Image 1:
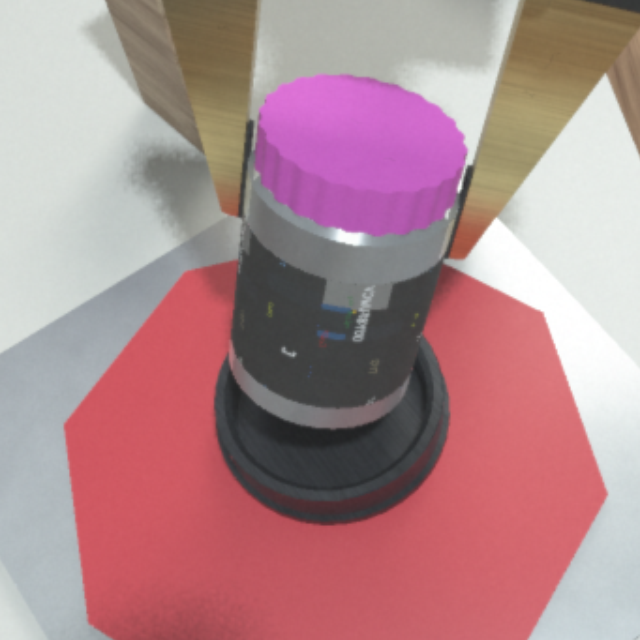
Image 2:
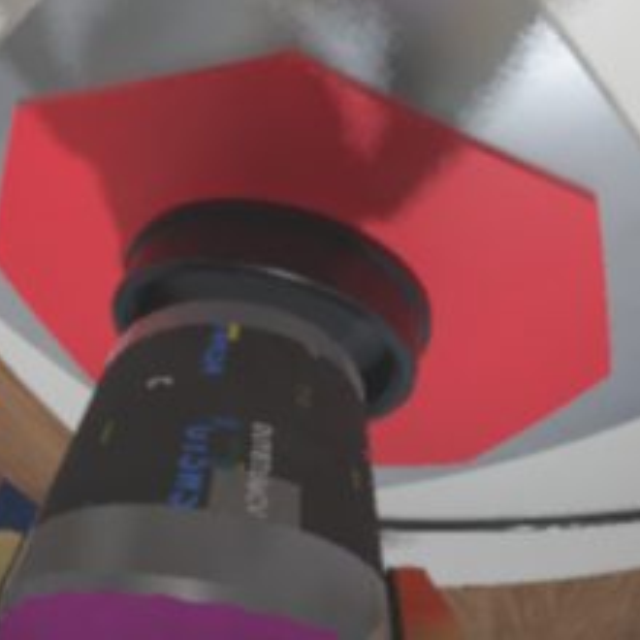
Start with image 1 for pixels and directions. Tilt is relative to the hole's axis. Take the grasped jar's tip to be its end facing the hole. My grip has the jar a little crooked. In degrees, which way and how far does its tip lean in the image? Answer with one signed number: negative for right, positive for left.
17°
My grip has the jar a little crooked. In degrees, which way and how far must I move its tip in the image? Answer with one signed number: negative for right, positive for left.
-17°
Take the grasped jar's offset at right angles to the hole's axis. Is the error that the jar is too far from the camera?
Yes
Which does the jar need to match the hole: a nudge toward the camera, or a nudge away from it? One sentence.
It needs a nudge toward the camera.
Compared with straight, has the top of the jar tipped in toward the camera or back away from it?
It has tipped 16 degrees back away from the camera.
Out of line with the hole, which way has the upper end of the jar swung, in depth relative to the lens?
Away from the lens
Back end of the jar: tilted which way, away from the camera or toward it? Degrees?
Away from the camera, 16°
